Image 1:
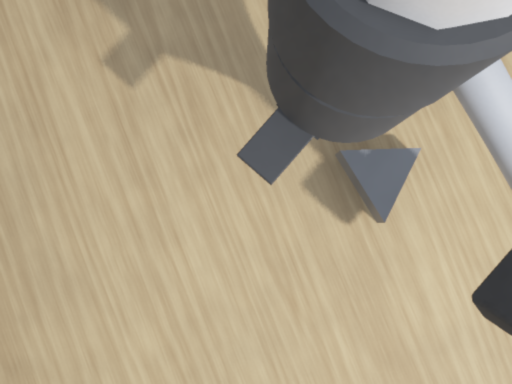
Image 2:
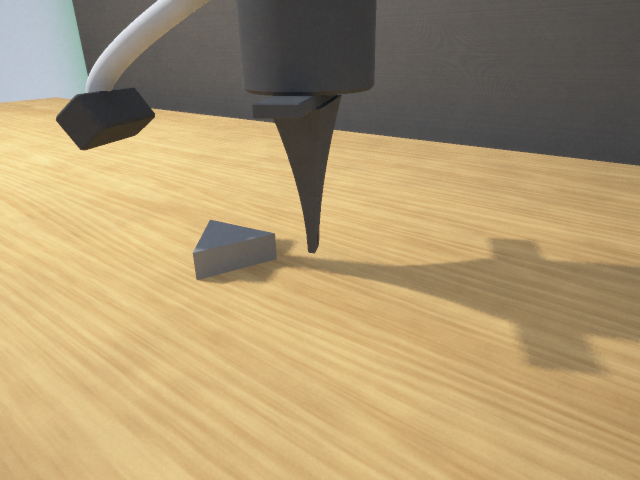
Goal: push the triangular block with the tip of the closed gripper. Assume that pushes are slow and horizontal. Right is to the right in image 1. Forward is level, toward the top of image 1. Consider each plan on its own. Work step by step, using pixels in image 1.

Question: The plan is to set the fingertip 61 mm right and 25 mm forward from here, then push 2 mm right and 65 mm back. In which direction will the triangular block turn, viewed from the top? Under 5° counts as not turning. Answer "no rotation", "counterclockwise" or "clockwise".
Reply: Center of mass: (378, 175)
Path: (408, 80) to (414, 179)
Looking along the push, its line passes 22 mm left of the center of mass.
Pushing on the left turns it clockwise.
Answer: clockwise

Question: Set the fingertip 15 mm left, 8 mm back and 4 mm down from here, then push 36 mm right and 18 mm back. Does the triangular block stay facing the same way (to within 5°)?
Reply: Center of mass: (378, 175)
Path: (291, 131) to (346, 159)
The line of the push goes through the center of mass.
That leaves almost no lever to turn it.
Answer: Yes
